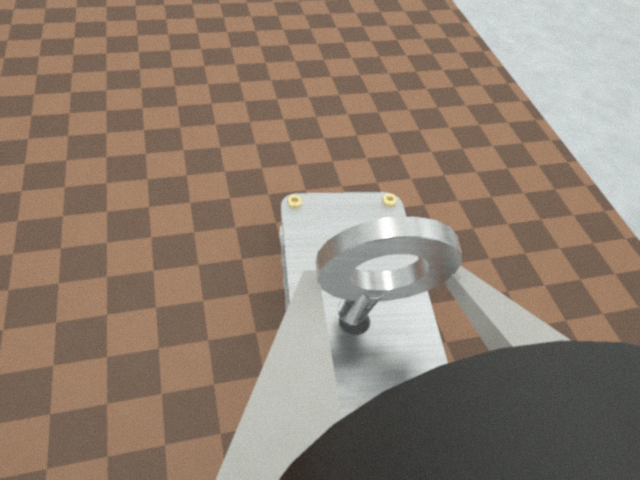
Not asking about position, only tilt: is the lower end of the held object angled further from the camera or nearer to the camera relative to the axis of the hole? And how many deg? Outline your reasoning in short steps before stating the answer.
Lower end at [350, 311]
50 mm back along its center line: [407, 238]
If it were straight, that would be at [376, 211]
The difference has a component of 14.3 px nearer to the camera
At about 2.73 px/mm, that's 14.3 / 2.73 = 5.2 mm
Its upper end leans asin(5.2 / 50) = 6° that way, so its lower end points further from the camera
Final answer: 6 deg further
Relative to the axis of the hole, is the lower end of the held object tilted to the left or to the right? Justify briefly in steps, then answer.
Lower end at [350, 311]
50 mm back along its center line: [407, 238]
If it were straight, that would be at [376, 211]
The difference has a component of 36.9 px to the right
At about 3.77 px/mm, that's 36.9 / 3.77 = 9.8 mm
Its upper end leans asin(9.8 / 50) = 11° that way, so its lower end points to the left
Final answer: Left
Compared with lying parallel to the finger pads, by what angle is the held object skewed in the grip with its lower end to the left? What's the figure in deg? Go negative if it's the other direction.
14
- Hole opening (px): [354, 320]
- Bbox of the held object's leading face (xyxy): [337, 299, 364, 325]
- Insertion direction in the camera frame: [-0.09, 0.64, 0.76]
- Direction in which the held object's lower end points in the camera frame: [-0.25, 0.50, 0.83]
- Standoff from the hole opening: 4.5 mm
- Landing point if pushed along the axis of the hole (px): [349, 319]
